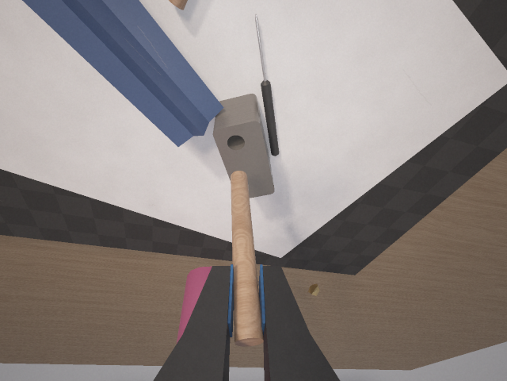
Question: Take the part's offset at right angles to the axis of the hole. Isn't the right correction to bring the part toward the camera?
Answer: Yes
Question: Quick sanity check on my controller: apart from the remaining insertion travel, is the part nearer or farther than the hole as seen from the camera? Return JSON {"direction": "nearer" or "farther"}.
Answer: {"direction": "farther"}
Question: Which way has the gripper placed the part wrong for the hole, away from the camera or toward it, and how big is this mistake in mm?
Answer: Away from the camera, 3.8 mm.
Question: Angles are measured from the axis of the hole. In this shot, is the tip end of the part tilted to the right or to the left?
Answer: It's tilted to the left.
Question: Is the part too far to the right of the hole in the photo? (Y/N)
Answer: Y
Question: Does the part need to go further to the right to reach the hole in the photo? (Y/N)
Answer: N
